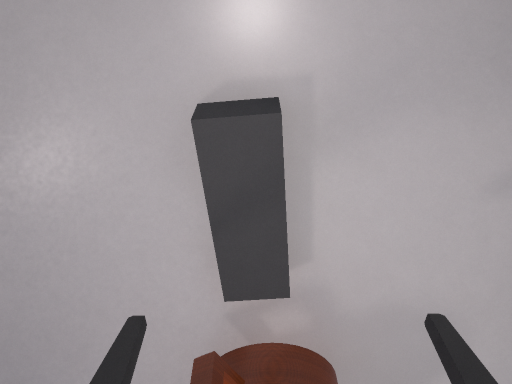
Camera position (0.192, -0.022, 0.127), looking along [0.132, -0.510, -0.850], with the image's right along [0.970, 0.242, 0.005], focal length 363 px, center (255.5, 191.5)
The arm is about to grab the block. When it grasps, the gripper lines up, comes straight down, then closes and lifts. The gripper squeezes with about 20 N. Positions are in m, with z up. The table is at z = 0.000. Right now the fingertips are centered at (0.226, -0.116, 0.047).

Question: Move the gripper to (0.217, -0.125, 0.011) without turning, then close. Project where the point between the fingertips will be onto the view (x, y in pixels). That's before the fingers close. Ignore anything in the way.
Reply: (252, 260)

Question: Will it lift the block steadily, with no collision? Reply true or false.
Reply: true
